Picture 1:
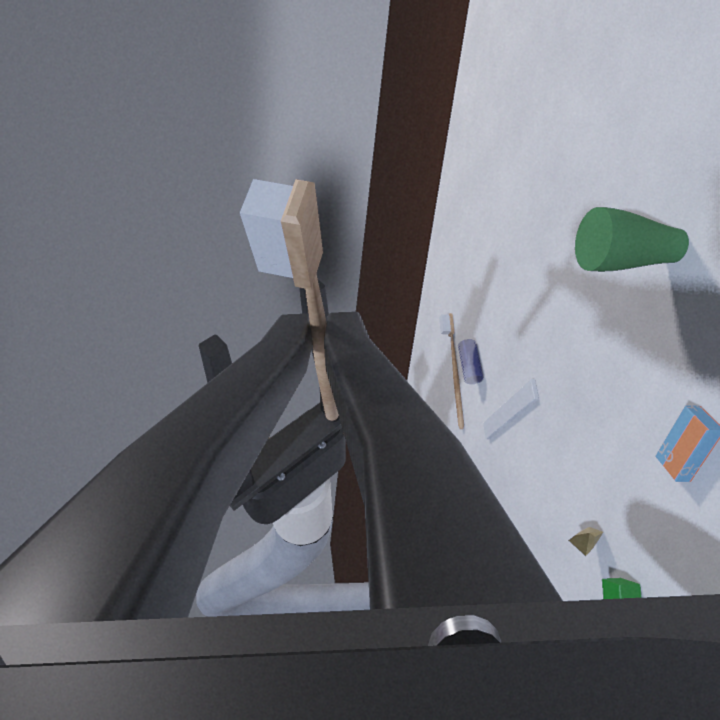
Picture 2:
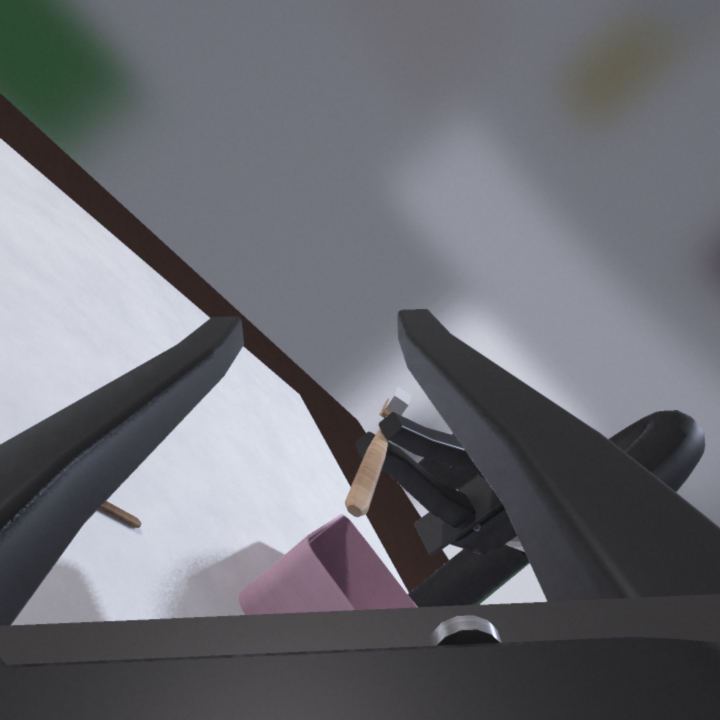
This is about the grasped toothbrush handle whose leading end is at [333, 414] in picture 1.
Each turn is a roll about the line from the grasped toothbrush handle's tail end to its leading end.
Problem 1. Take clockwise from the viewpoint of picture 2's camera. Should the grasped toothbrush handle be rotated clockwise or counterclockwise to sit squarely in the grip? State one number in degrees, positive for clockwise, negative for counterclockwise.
15.3
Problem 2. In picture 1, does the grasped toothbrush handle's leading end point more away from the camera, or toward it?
away
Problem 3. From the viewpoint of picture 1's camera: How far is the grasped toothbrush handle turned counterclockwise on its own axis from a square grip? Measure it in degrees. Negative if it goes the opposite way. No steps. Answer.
-15.3
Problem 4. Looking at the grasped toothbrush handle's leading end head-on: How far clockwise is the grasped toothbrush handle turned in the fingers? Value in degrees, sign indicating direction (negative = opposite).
-15.3
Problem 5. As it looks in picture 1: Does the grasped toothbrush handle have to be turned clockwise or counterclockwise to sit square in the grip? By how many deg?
counterclockwise, 15.3°
